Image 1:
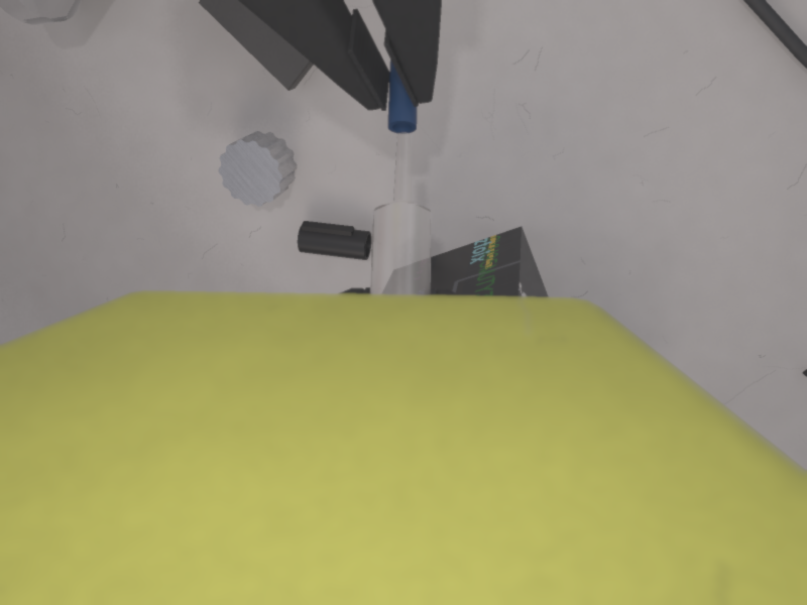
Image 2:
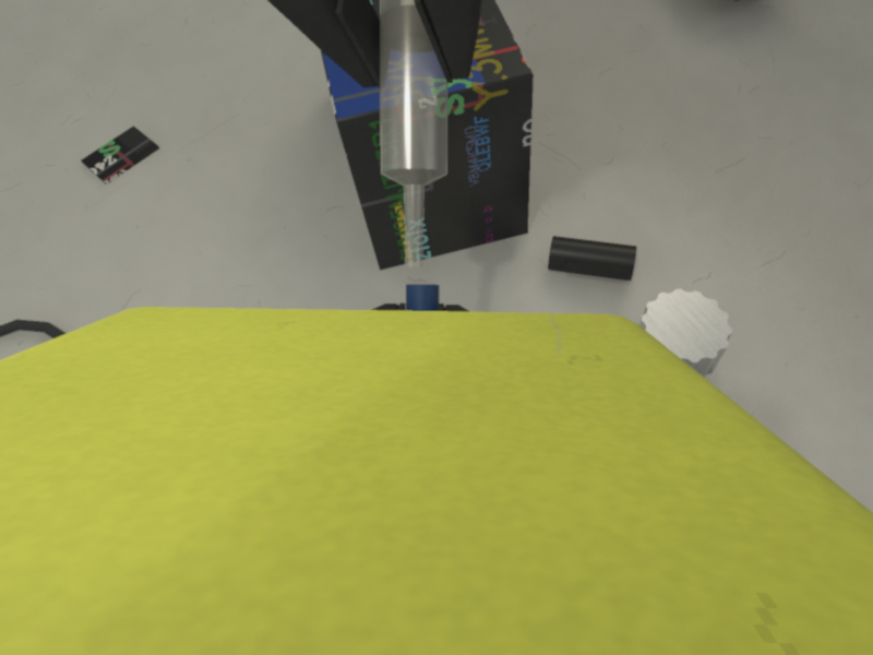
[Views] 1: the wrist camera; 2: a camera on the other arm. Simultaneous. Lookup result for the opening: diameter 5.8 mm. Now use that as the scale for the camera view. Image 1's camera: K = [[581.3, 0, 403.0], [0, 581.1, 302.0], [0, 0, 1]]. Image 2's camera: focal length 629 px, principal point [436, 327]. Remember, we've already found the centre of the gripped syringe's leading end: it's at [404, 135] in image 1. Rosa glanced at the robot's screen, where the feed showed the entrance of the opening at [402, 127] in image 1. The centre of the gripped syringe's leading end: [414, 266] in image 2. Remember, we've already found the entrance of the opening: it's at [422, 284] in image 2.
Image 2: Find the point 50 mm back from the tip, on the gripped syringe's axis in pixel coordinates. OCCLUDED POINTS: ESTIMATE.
[414, 64]
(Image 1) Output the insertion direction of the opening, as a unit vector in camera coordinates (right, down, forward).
[0.03, -0.99, 0.15]
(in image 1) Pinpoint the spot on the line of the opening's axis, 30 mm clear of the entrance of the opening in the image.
[398, 224]
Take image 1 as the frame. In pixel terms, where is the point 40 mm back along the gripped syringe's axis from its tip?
[400, 269]
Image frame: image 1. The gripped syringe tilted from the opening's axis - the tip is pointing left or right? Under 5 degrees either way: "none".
none
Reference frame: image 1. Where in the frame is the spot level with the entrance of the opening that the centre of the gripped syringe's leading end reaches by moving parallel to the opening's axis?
[404, 121]
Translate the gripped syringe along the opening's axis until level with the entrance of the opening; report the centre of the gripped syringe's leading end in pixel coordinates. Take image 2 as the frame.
[413, 284]
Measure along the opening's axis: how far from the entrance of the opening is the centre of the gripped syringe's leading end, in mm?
4.6 mm
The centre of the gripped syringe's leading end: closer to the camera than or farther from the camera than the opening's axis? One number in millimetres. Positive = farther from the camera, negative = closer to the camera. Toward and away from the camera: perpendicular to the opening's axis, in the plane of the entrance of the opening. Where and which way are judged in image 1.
-4.3
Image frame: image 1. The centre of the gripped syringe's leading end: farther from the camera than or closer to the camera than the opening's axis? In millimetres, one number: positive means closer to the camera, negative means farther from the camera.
+4.3
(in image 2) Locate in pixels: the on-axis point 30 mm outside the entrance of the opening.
[424, 168]
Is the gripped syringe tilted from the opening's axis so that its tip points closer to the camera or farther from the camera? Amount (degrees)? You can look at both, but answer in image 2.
0 degrees
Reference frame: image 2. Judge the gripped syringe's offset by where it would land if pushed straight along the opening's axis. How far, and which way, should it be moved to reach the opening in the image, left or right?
2.3 mm right
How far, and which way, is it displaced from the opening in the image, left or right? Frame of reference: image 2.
2.3 mm left
